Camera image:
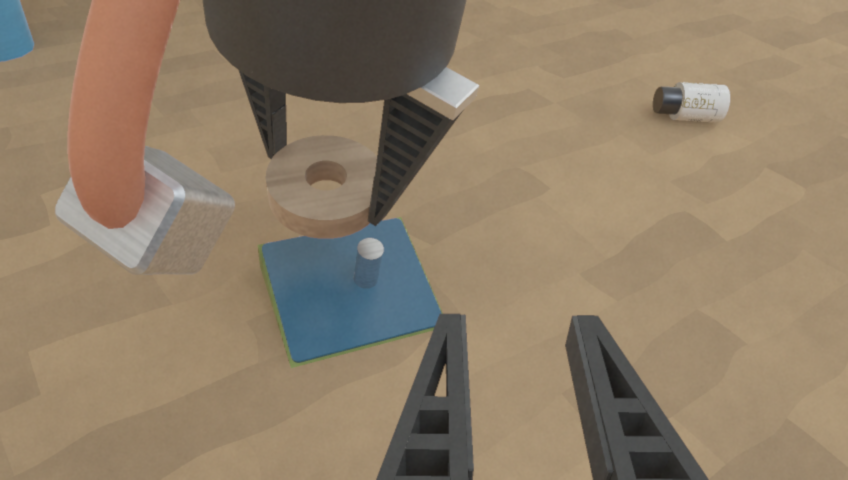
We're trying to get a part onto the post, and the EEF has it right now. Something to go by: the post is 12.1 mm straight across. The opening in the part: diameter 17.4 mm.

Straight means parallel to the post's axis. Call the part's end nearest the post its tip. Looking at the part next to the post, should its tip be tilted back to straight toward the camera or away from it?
Its tip should be tilted back away from the camera.
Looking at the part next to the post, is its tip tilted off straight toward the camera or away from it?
Its tip is tilted off toward the camera.
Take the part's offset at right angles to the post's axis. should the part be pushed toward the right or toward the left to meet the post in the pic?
toward the right
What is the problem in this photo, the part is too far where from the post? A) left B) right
A
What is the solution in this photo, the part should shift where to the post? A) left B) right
B
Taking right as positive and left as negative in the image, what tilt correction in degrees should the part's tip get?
-3°
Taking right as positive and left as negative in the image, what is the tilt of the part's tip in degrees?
3°
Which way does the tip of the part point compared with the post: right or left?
Right
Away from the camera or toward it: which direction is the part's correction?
Toward the camera.
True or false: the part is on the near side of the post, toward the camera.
False
